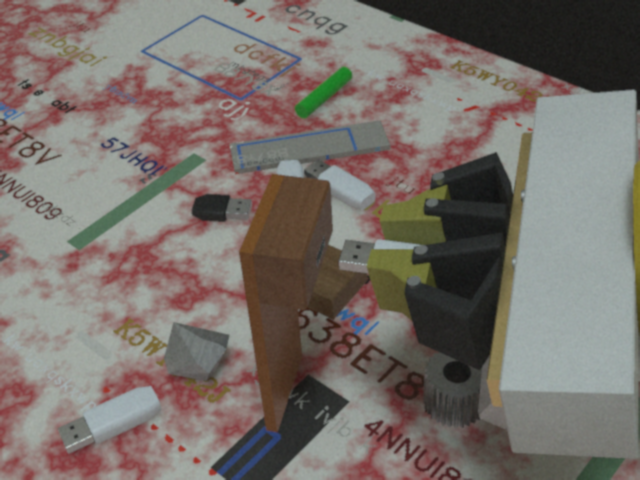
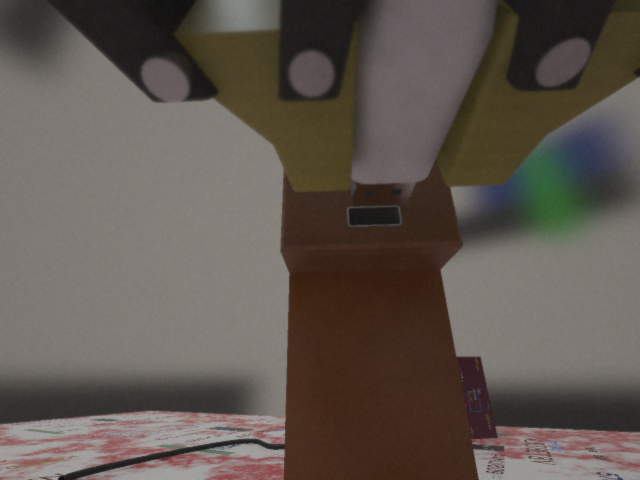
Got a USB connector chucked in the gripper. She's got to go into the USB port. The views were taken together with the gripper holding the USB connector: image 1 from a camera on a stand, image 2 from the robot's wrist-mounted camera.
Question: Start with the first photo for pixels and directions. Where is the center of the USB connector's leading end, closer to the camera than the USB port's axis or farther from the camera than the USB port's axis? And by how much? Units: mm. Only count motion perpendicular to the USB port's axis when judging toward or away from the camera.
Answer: 0.0 mm
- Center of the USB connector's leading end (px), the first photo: (342, 254)
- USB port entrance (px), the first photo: (320, 251)
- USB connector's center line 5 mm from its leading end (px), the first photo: (355, 255)
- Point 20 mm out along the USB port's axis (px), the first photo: (372, 258)
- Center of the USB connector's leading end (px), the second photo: (378, 197)
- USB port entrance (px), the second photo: (374, 215)
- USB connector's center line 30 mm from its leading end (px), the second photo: (407, 77)
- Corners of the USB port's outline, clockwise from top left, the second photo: (348, 208), (398, 206), (400, 223), (349, 225)
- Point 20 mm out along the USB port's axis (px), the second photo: (386, 164)
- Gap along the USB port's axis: 8.3 mm
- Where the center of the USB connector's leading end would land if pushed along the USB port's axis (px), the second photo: (374, 215)
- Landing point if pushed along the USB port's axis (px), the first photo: (320, 251)

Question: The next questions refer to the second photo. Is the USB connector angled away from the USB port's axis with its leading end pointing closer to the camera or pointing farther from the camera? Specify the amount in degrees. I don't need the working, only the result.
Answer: 0 degrees
